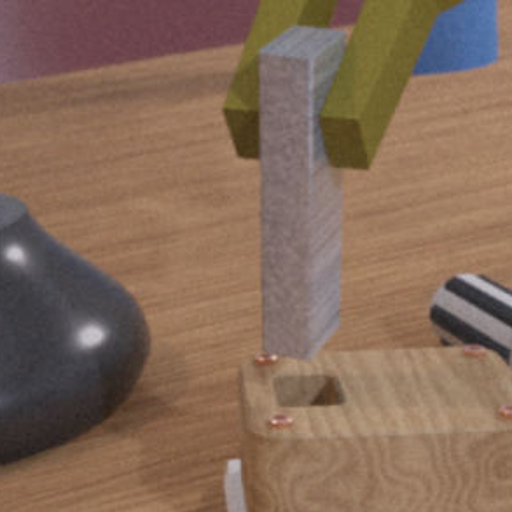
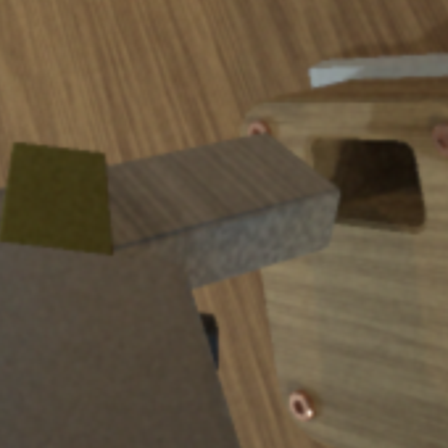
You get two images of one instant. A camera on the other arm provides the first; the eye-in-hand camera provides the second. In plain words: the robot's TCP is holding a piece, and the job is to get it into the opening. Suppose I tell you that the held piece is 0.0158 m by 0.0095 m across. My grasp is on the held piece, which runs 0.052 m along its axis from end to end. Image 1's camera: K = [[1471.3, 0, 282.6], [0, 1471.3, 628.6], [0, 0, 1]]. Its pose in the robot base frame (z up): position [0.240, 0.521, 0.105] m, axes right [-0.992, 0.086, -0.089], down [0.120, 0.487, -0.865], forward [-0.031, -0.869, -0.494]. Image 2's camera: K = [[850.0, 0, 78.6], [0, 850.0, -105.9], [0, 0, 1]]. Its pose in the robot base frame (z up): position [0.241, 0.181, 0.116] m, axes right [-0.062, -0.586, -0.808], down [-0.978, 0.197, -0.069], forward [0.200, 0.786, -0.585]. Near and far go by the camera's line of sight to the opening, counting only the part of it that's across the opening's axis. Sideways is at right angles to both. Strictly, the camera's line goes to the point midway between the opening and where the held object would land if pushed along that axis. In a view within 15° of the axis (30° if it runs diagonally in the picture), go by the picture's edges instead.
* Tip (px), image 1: [301, 337]
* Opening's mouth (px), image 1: [306, 387]
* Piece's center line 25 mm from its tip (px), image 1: [302, 203]
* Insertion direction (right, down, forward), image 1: [0.01, 0.87, 0.49]
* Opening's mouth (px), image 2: [361, 181]
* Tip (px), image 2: [294, 187]
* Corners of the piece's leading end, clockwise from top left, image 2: [263, 129], [340, 189], [328, 251], [253, 185]
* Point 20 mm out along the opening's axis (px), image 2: [270, 213]
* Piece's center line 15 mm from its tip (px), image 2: [208, 209]
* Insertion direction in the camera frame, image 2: [0.80, -0.01, 0.60]
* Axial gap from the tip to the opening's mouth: 10.8 mm
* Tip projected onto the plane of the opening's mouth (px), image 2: [341, 171]
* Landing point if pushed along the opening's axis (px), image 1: [301, 394]

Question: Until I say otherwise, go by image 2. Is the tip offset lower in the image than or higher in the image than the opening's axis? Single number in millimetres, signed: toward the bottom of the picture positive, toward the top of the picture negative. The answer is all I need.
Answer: -2.1

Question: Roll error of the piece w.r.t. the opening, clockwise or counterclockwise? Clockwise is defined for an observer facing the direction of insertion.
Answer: Clockwise

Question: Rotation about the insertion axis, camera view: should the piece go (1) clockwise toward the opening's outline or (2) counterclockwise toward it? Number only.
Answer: 2

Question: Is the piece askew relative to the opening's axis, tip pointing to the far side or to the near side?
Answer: Near side

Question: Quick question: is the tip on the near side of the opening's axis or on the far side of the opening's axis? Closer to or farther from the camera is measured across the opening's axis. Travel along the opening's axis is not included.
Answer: Far side

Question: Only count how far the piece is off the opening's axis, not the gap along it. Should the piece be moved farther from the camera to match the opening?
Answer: No
